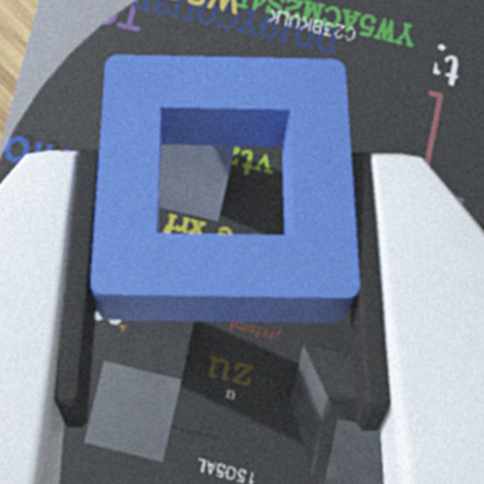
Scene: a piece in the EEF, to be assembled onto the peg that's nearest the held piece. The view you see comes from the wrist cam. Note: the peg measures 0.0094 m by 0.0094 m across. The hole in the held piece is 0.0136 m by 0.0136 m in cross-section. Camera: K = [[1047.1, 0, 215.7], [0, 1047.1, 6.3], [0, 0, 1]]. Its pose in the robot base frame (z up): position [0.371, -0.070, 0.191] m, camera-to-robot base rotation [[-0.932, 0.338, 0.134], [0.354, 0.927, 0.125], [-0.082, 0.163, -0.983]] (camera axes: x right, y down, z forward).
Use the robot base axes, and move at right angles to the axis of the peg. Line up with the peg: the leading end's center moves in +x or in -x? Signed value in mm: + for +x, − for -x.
3
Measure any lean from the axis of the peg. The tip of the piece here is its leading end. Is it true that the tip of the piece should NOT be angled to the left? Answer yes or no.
yes
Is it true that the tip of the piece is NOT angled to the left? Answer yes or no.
no
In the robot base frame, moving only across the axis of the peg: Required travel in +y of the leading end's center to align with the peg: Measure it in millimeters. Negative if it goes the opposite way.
-4
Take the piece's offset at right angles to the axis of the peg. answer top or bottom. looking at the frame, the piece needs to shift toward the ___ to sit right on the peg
top
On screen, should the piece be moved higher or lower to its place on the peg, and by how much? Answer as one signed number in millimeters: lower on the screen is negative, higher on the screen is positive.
+3 mm
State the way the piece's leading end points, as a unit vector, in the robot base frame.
[0.32, 0.57, -0.76]
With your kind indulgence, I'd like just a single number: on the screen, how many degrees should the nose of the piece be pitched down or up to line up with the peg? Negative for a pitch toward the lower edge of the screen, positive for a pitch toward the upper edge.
+22°
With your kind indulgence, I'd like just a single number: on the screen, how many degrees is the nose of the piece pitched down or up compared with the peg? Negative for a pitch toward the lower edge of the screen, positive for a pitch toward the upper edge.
-22°
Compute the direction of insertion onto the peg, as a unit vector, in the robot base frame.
[0.18, 0.27, -0.95]
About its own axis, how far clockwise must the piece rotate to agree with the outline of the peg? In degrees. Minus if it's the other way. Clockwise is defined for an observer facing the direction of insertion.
13
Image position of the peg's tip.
[189, 173]
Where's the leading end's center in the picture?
[221, 203]
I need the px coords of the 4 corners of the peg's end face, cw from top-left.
[160, 126], [235, 144], [218, 221], [142, 202]
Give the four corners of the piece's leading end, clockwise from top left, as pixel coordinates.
[110, 95], [332, 99], [346, 324], [96, 320]
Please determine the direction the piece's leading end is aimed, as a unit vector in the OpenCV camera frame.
[-0.03, 0.51, 0.86]
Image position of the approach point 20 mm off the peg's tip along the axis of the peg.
[182, 173]
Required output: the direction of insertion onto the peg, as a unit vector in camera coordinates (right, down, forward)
[0.01, 0.16, 0.99]
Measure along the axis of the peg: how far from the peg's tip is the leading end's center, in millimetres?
Unclear when looking along the axis: probably 9 to 22 mm. A side view would help.
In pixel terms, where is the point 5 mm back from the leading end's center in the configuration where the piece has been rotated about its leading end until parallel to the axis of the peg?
[221, 204]
